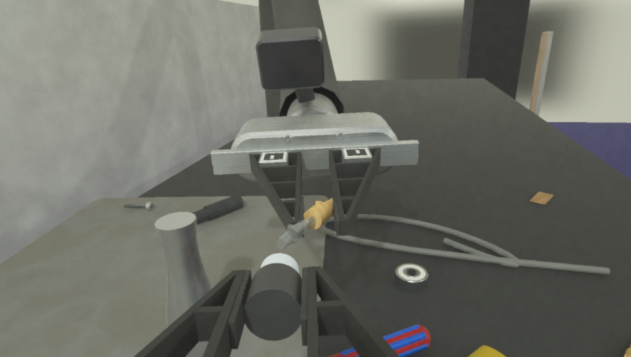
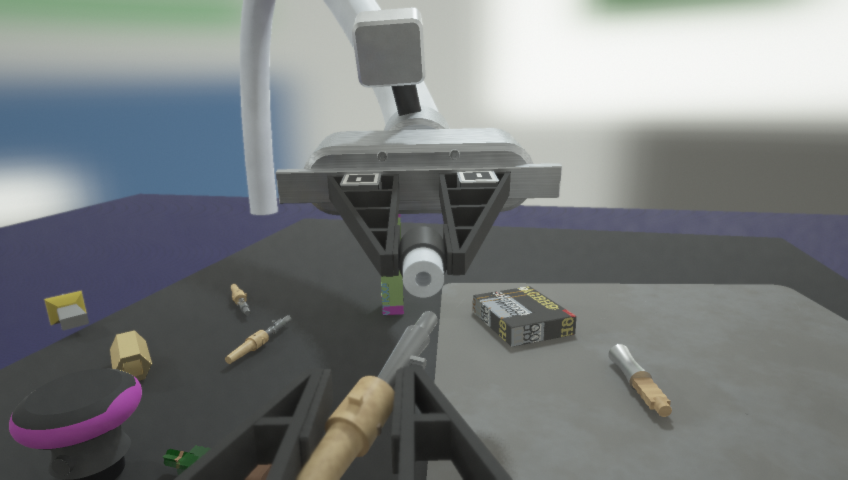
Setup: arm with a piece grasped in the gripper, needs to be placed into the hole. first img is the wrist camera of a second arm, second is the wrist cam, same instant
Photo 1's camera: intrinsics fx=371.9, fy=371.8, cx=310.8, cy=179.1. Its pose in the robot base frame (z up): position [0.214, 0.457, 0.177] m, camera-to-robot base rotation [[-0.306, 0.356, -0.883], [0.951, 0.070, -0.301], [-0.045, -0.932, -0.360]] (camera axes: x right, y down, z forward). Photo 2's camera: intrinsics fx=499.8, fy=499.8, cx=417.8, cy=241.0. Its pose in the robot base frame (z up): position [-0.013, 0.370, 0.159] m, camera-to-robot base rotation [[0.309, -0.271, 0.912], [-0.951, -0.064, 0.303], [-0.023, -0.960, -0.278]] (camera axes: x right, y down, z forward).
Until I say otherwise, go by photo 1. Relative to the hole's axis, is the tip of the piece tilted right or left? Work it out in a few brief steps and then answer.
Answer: Tip at (280, 243)
50 mm back along its center line: (327, 207)
If it were straight, that would be at (287, 203)
The difference has a component of 39.5 px right
At about 1.98 px/mm, that's 39.5 / 1.98 = 19.9 mm
Its back end leans asin(19.9 / 50) = 23° that way, so its tip points left
Answer: Left

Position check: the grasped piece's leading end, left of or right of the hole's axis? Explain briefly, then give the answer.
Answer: Tip at (280, 243), hole at (279, 271)
Gap along the axis ≈ 21.6 mm
Pushed straight in, it lands at (275, 271)
Its miss has a component of 3.9 px left
Scale that way ≈ 3.1 px/mm
Offset = 3.9 / 3.1 = 1.3 mm
Answer: Left
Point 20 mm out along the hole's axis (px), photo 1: (283, 245)
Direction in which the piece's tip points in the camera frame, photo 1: [-0.40, 0.21, -0.89]
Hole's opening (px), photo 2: (423, 279)
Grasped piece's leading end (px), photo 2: (430, 318)
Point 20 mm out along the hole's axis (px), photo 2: (425, 314)
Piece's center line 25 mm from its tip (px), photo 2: (387, 378)
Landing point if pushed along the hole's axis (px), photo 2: (427, 279)
